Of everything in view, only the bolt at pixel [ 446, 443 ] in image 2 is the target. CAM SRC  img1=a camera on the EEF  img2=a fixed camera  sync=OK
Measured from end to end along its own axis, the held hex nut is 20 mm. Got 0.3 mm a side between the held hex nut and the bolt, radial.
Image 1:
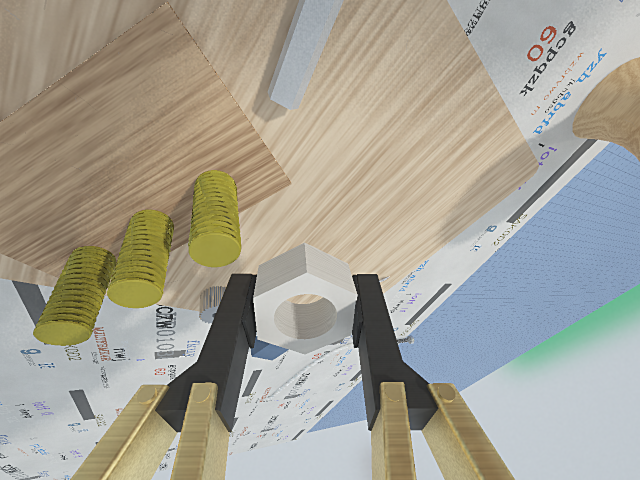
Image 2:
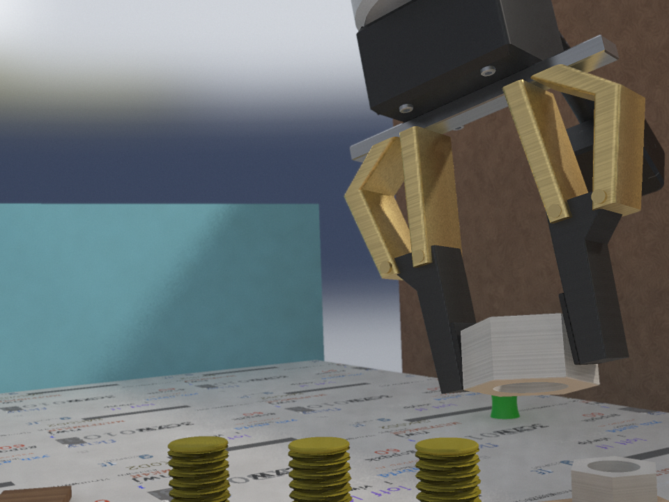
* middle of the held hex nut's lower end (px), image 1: (303, 284)
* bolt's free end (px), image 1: (215, 252)
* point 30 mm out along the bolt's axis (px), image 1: (214, 306)
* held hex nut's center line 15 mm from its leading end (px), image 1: (305, 307)
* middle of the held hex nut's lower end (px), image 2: (530, 387)
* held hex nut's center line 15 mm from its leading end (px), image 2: (527, 343)
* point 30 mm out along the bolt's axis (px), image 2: (443, 360)
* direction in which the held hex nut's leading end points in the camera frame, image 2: [0.01, 0.96, -0.29]
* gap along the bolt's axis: 23.2 mm
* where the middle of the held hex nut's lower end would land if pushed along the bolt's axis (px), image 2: (533, 457)
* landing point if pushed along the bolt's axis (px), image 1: (294, 247)

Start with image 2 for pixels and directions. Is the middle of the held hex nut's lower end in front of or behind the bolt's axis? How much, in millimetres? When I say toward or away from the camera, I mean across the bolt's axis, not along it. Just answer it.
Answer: in front, 23.3 mm

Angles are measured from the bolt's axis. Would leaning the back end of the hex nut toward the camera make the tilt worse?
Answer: No

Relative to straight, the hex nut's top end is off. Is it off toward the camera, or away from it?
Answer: away

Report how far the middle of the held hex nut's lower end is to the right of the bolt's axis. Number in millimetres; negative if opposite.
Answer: 29.4

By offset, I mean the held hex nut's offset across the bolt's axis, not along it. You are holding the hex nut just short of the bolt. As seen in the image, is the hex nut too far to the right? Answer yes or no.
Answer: Yes

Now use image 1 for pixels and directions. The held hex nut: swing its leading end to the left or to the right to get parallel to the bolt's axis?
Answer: left

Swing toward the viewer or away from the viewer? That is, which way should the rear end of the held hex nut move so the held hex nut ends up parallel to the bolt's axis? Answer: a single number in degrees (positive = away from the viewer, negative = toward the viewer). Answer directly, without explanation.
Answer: 14

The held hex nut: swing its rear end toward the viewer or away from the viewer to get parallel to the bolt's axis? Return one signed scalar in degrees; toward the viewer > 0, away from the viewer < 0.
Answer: -14
